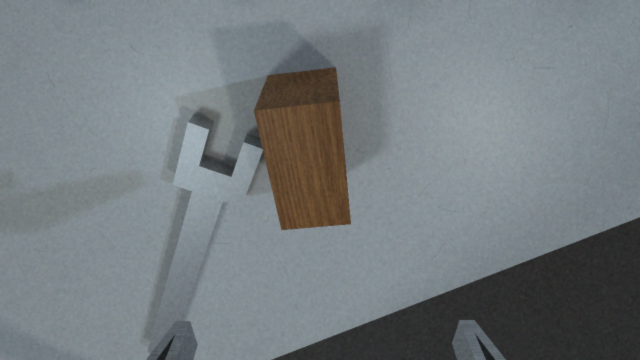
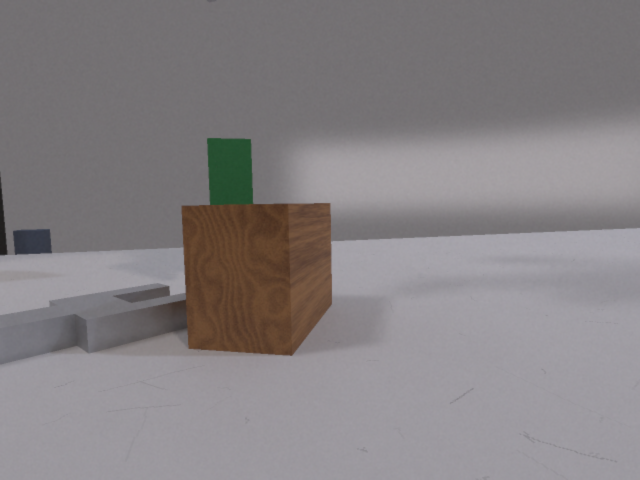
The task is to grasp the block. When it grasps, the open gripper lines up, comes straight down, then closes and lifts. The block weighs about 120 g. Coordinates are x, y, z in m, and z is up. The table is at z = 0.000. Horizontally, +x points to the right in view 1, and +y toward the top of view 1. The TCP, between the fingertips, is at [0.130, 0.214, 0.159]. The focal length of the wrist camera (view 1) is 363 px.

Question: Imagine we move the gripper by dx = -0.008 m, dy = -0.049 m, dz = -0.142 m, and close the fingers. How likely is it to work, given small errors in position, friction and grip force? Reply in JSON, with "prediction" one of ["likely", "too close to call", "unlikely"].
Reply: {"prediction": "too close to call"}
